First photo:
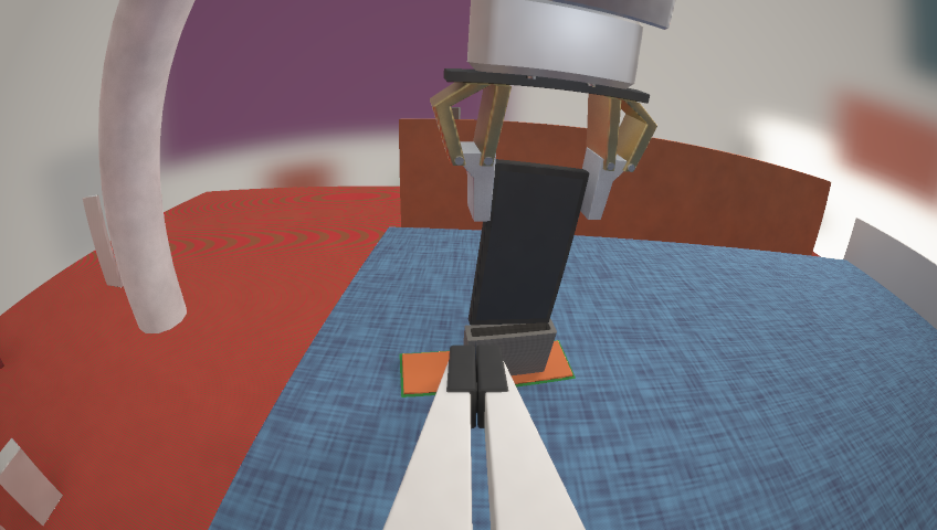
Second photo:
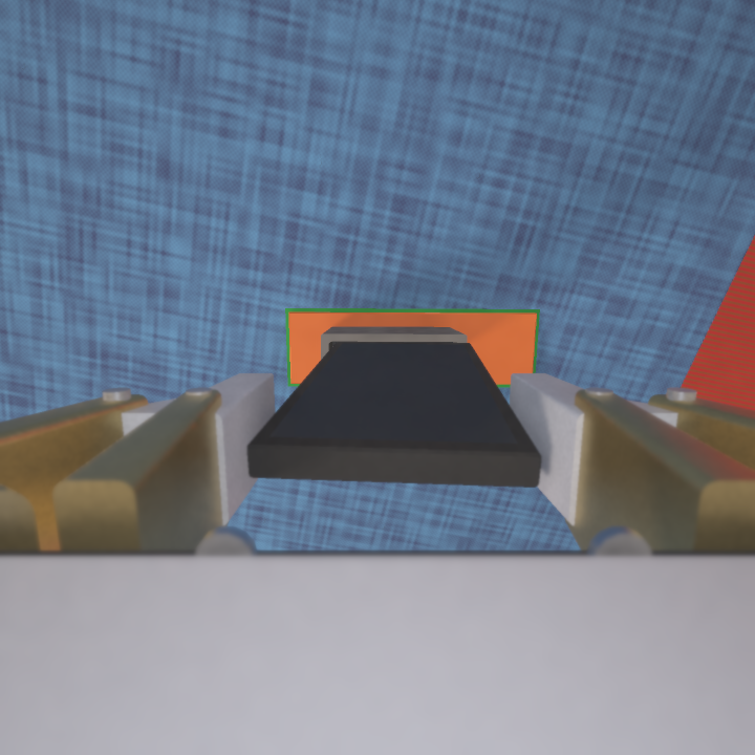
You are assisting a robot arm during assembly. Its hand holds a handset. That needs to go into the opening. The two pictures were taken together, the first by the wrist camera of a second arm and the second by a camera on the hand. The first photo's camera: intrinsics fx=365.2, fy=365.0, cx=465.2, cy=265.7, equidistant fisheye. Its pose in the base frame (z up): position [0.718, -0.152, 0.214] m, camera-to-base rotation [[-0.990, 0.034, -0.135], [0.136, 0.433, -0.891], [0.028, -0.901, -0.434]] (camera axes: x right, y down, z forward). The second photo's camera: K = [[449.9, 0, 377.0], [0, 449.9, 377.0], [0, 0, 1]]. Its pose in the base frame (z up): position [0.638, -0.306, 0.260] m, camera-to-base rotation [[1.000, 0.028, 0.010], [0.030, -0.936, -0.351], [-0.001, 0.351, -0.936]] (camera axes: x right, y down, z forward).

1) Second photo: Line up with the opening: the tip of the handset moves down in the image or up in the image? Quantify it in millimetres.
1.8 mm down

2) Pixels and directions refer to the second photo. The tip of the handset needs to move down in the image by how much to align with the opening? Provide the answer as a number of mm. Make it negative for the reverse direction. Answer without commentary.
1.8

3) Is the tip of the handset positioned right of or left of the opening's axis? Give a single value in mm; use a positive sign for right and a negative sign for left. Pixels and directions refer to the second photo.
3.6

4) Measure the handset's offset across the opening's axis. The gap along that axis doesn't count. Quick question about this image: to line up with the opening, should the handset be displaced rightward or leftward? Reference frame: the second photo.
It should be displaced leftward.

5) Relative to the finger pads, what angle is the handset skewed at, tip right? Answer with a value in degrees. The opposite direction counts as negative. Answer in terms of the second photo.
4

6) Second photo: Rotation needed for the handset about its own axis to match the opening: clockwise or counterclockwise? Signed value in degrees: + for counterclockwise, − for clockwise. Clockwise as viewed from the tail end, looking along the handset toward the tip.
0

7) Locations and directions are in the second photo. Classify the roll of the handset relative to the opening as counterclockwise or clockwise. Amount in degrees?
0°

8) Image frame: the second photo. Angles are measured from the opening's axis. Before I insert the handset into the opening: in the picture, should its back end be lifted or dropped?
Lifted

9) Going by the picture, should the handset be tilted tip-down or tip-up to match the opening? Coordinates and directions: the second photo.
tip-down
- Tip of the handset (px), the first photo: [509, 321]
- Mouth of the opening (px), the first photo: [511, 329]
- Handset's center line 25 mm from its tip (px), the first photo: [516, 293]
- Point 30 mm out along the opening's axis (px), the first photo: [517, 299]
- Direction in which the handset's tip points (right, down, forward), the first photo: [-0.12, 0.86, 0.50]
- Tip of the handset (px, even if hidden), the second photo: [402, 350]
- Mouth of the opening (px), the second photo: [393, 351]
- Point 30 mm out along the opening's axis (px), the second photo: [396, 360]
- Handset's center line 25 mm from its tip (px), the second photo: [401, 363]
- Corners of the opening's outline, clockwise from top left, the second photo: [328, 341], [459, 342], [458, 360], [328, 360]
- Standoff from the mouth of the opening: 10.7 mm
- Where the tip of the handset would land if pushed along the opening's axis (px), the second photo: [401, 347]
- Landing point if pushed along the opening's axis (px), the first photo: [507, 331]
